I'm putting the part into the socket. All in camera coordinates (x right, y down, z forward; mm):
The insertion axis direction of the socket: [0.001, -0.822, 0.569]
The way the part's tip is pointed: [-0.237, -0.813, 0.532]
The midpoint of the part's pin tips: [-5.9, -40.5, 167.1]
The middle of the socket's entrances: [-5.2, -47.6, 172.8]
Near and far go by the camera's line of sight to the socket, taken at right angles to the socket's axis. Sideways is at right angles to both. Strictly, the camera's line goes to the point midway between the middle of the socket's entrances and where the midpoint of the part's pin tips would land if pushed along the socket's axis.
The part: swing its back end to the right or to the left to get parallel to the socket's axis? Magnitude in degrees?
14° left
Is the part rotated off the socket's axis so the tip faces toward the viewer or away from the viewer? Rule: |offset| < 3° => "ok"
ok
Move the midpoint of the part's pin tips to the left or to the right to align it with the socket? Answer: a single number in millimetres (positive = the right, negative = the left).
0.8
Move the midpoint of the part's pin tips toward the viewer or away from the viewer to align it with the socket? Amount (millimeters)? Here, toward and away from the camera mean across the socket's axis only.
0.6 mm away
